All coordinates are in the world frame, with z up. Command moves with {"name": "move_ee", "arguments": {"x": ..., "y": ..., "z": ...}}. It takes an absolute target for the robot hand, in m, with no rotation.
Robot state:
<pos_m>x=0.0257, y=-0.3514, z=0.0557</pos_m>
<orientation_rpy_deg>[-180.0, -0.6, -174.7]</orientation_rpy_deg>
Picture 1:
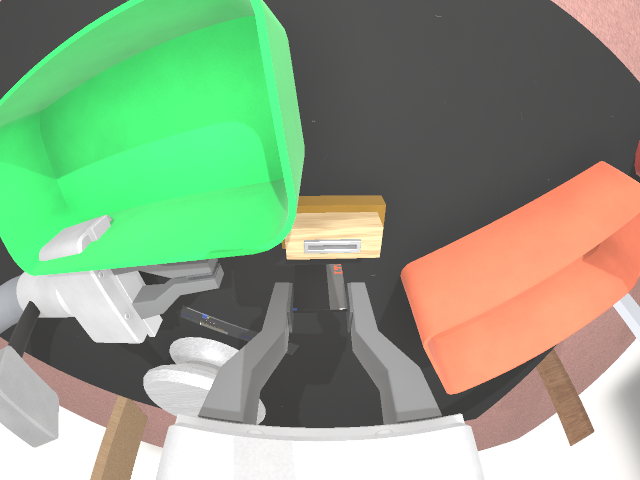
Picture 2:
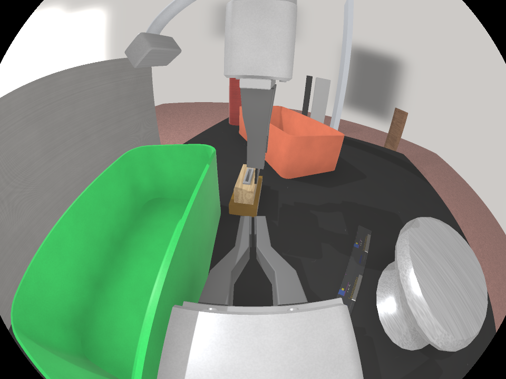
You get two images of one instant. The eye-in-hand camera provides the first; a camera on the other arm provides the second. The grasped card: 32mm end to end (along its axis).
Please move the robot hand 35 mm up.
{"name": "move_ee", "arguments": {"x": 0.0257, "y": -0.3514, "z": 0.0907}}
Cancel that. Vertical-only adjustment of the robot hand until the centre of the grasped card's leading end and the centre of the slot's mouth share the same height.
{"name": "move_ee", "arguments": {"x": 0.0257, "y": -0.3514, "z": 0.0530}}
